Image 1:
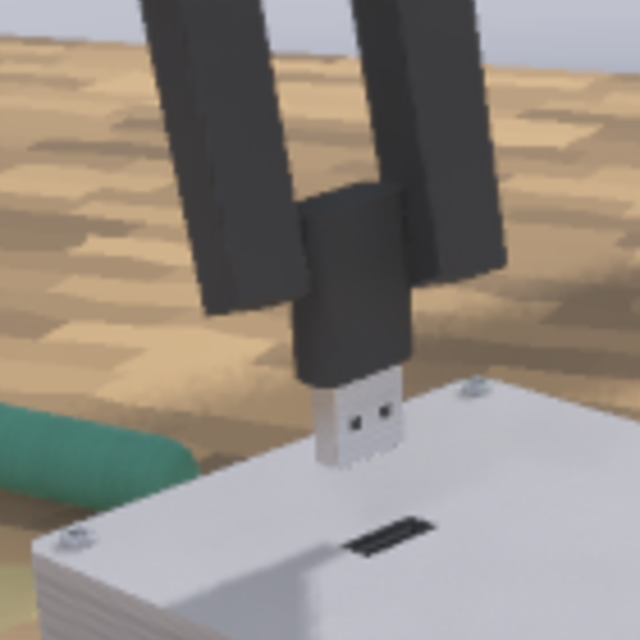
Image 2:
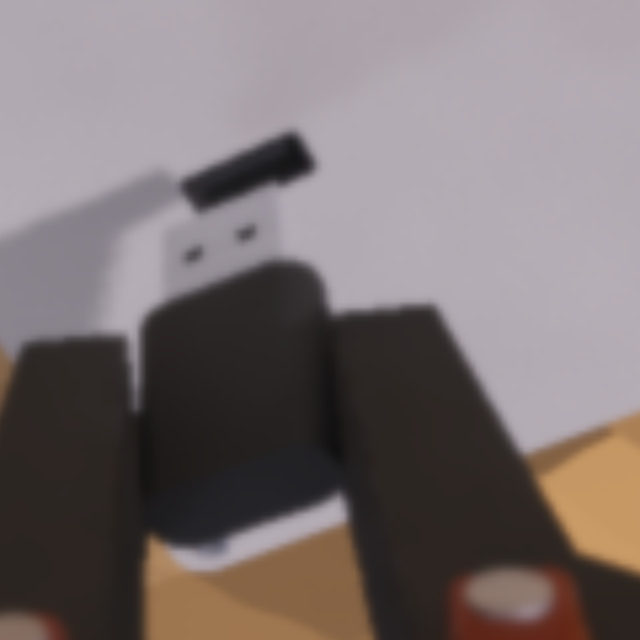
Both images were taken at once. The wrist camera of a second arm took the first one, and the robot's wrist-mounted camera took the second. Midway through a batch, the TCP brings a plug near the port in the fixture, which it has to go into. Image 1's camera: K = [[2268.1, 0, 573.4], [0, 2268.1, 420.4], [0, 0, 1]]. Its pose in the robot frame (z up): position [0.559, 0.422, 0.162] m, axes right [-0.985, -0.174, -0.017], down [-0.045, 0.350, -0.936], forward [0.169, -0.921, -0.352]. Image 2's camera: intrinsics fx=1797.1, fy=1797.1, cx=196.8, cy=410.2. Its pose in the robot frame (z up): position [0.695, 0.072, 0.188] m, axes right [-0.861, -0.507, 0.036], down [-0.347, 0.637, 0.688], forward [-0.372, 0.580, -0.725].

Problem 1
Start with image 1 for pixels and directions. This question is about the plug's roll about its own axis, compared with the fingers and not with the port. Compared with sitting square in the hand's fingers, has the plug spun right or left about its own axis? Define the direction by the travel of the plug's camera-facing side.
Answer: right

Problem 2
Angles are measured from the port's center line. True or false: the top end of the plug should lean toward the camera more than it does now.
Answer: False

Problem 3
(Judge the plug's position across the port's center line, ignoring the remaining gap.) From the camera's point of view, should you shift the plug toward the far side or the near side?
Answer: The near side

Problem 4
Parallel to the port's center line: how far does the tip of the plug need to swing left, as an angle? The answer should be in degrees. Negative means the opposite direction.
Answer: 1

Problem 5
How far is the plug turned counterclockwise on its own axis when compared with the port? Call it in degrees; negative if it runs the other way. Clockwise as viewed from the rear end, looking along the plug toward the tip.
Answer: -1
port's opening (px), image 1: x=389, y=536
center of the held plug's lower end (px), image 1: x=361, y=453
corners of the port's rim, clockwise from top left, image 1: x=342, y=546, x=410, y=517, x=435, y=526, x=368, y=555
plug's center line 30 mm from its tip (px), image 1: x=346, y=234
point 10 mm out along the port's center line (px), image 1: x=386, y=465
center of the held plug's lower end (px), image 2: x=228, y=221
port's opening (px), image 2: x=248, y=175
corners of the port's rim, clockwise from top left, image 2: x=182, y=183, x=293, y=133, x=314, y=168, x=204, y=216
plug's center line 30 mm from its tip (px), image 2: x=239, y=456
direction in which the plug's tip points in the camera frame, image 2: [-0.02, -0.71, 0.70]
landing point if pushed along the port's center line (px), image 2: x=223, y=152
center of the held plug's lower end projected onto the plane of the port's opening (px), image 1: x=365, y=531

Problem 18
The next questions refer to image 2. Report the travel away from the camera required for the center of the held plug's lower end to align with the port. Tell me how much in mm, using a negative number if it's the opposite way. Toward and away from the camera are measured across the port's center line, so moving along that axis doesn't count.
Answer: 3

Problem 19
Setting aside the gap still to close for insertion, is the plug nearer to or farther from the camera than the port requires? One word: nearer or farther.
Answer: nearer

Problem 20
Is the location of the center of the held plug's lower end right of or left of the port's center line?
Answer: left

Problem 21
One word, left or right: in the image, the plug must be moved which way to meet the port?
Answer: right
